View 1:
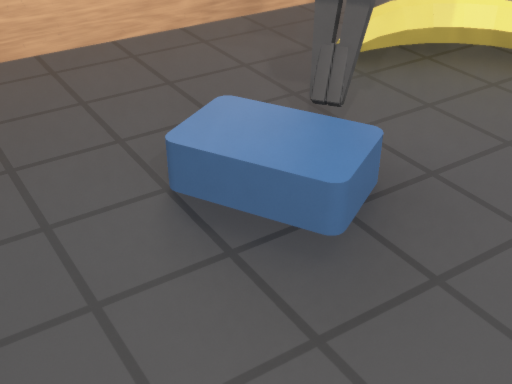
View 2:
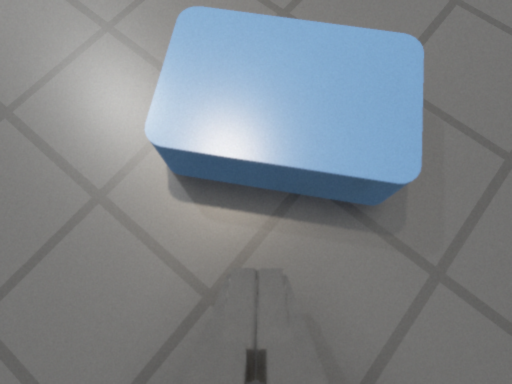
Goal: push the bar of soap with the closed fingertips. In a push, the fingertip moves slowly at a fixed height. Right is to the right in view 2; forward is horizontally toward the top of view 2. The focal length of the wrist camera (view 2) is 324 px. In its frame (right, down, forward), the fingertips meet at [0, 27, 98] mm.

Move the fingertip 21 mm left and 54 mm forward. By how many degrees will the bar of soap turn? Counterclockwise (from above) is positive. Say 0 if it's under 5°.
-22
